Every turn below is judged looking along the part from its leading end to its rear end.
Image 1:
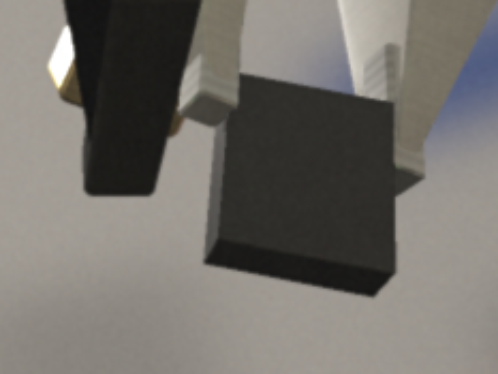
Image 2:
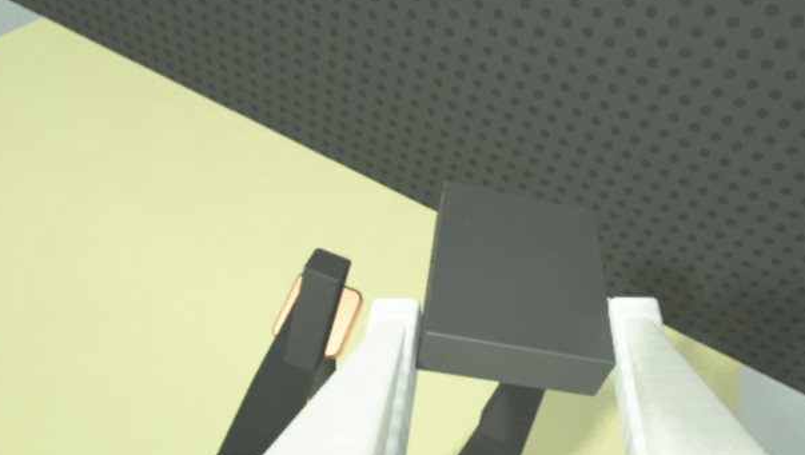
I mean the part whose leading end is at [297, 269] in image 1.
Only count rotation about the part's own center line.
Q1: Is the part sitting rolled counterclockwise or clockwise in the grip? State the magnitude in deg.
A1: Counterclockwise, 16°
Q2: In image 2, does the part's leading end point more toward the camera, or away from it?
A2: Away
